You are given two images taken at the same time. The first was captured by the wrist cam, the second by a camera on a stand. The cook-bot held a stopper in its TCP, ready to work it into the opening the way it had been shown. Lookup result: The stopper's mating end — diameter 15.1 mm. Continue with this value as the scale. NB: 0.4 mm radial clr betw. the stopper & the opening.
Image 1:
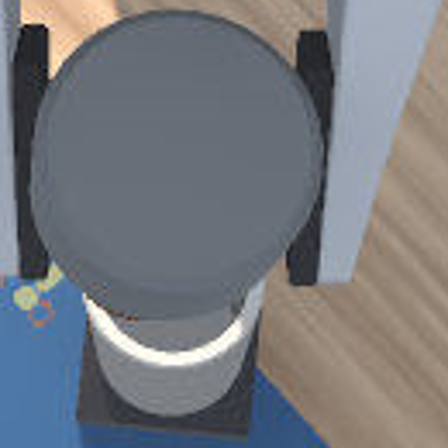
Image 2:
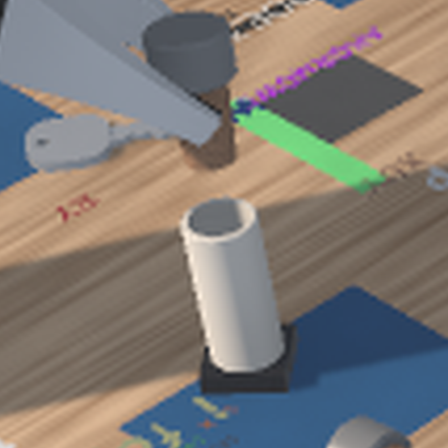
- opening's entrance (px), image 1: (173,277)
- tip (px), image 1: (137,253)
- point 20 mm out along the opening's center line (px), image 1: (175,234)
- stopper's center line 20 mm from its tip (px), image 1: (159,198)
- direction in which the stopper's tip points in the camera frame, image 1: [-0.09, 0.10, 0.99]
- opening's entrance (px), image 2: (219,218)
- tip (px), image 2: (211,159)
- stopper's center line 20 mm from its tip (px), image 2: (196,85)
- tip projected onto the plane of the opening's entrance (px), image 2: (225,225)
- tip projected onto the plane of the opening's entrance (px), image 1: (140,293)

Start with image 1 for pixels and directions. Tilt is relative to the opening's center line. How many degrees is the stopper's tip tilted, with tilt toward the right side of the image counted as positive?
-6°

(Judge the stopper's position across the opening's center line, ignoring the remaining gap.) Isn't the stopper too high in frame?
No

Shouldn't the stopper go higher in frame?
Yes
